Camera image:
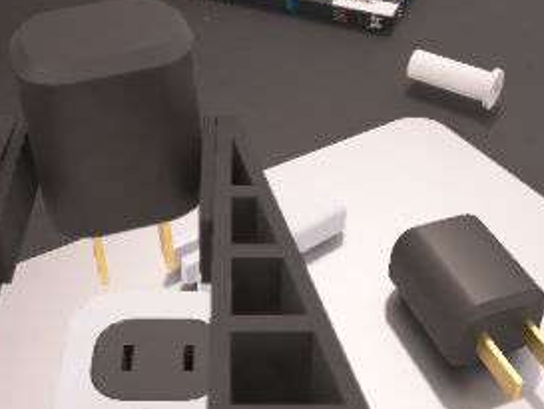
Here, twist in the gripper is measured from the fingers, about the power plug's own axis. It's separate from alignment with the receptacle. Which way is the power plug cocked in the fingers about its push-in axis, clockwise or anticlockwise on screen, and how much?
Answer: anticlockwise, 16°
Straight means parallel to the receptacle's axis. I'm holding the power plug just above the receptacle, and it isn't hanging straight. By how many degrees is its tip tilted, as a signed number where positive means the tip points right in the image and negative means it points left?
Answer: 2°
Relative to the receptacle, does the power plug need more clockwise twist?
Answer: Yes.
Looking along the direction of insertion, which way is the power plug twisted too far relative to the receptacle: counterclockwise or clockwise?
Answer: counterclockwise
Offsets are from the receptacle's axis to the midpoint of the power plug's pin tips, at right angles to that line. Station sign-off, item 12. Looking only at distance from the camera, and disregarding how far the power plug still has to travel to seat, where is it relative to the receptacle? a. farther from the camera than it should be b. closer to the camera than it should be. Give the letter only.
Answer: a
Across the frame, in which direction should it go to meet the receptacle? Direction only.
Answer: right
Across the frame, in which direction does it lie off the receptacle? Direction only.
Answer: left
